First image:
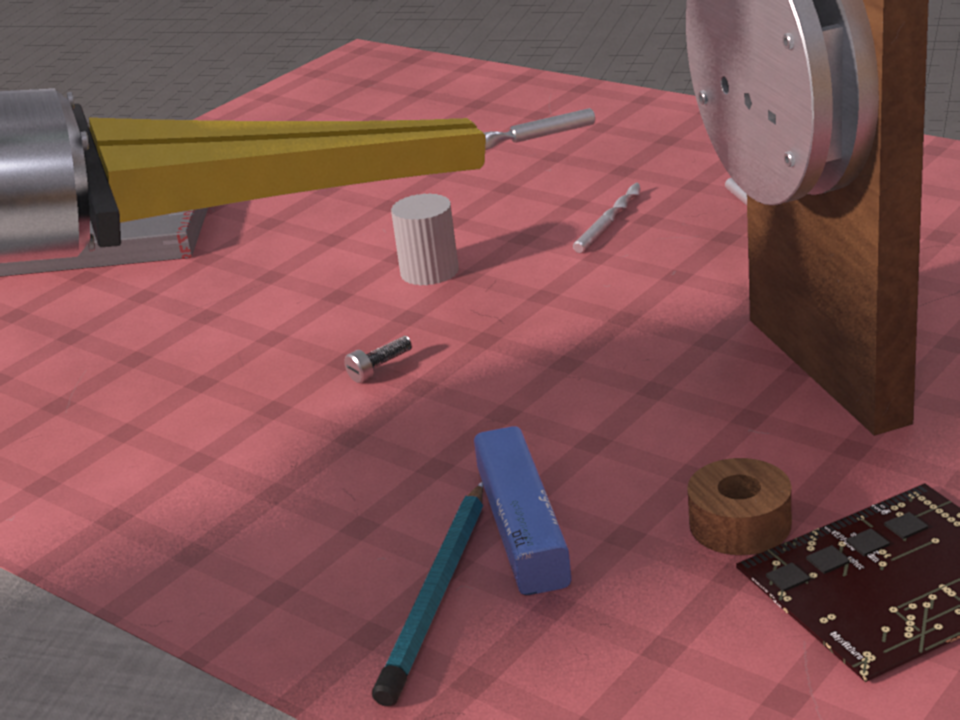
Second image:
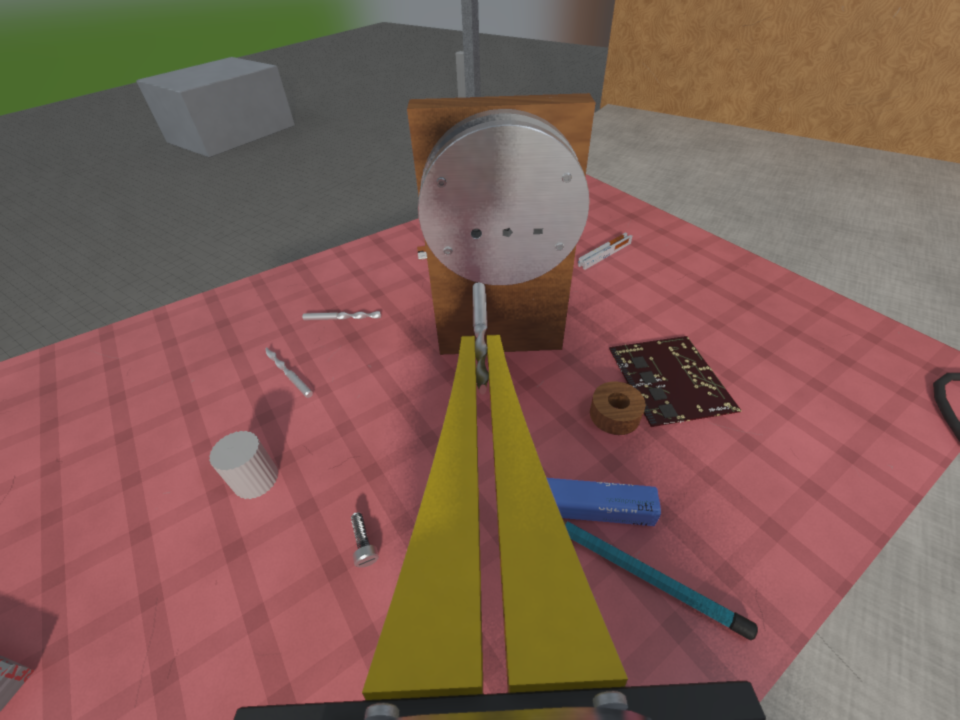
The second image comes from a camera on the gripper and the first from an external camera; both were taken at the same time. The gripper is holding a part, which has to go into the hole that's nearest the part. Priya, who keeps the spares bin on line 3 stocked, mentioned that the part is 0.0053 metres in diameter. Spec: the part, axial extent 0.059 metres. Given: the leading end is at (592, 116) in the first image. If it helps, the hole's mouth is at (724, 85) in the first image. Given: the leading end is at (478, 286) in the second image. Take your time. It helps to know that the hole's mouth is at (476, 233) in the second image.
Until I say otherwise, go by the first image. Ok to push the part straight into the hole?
Yes. It's lined up and straight, so guide it straight in.
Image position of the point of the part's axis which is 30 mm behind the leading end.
(501, 137)
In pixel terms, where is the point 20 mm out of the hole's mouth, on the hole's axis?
(666, 98)
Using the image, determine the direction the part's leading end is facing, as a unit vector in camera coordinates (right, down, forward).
[0.94, -0.25, 0.23]
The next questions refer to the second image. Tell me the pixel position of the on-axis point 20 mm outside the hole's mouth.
(477, 255)
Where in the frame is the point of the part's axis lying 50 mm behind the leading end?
(482, 370)
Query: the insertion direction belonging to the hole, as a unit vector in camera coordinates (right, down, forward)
[-0.04, -0.71, 0.70]
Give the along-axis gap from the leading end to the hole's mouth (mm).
45 mm
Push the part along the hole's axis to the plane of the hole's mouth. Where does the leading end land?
(476, 233)
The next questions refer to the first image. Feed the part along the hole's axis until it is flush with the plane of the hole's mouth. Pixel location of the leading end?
(724, 85)
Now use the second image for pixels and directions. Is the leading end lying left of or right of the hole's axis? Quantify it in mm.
0 mm
